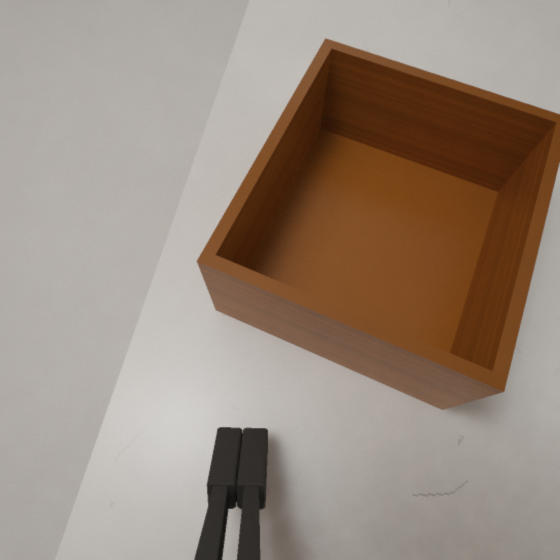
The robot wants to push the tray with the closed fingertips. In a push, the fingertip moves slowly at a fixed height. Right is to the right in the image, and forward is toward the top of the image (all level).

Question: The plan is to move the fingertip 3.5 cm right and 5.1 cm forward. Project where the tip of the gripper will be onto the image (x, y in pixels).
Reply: (343, 289)

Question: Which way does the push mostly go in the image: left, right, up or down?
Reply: up

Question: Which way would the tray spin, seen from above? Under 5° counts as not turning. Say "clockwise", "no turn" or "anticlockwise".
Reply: no turn

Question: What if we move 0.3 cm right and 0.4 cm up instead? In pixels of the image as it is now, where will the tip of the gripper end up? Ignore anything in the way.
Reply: (252, 438)
